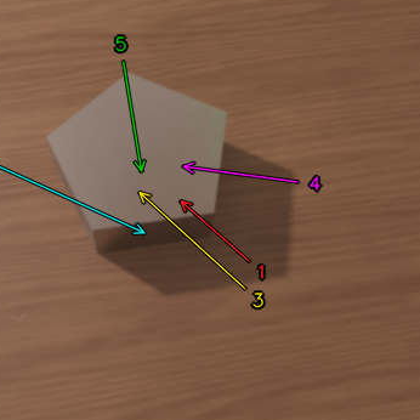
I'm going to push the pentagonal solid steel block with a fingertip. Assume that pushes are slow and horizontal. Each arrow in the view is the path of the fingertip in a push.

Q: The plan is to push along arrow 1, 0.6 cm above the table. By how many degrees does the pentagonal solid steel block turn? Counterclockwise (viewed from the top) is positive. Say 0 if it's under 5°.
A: 0
